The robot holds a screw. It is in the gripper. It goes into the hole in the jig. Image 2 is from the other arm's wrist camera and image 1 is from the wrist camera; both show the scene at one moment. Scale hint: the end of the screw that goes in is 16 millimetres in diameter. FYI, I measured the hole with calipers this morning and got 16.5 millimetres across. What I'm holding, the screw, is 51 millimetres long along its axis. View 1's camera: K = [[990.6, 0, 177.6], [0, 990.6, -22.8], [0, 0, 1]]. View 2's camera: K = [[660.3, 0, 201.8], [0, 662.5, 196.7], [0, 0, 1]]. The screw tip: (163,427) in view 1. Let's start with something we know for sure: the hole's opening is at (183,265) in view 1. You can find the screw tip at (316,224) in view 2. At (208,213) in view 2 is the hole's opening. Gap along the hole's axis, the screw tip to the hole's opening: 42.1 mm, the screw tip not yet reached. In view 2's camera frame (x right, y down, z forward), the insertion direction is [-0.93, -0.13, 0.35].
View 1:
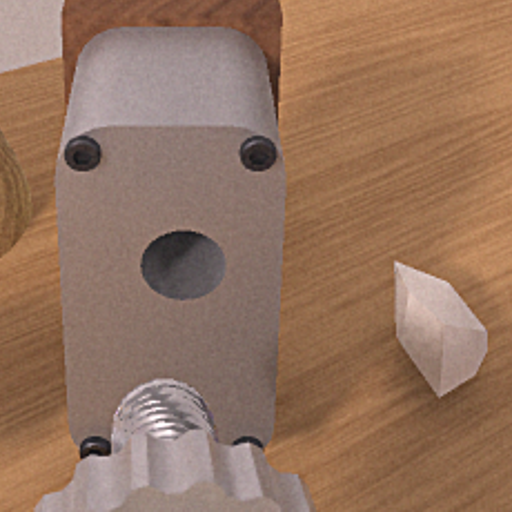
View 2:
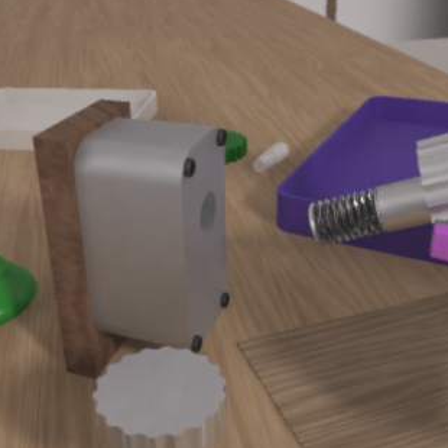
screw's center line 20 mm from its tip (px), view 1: (169,499)
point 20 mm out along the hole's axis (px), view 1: (184,340)
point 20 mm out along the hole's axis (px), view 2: (258,220)
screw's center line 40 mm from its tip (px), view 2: (432,197)
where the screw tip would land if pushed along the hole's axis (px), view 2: (204,208)
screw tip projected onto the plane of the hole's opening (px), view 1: (166,251)

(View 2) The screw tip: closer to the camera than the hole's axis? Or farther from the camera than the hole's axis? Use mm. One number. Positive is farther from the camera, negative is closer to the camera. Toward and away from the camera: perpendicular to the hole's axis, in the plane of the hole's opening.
-4.5

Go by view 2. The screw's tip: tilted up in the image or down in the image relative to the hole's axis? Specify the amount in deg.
down, 20 degrees

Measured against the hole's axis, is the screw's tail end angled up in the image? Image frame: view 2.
yes

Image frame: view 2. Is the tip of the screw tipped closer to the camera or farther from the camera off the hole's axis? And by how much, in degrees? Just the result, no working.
farther, 7 degrees

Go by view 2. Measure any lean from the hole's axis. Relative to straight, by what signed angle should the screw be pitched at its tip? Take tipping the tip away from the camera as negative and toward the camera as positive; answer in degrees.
+7°

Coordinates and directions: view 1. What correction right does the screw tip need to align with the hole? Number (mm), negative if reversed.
3.3

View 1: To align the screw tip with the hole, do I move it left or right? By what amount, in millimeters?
right, 3.3 mm
